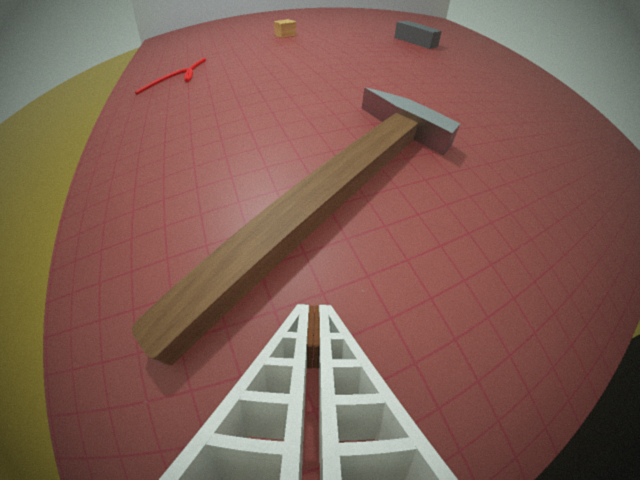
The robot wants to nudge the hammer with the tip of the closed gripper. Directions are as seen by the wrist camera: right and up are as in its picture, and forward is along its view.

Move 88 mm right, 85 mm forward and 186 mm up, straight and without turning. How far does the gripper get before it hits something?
All the way

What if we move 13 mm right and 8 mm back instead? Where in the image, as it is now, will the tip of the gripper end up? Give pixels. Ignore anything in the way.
(346, 320)
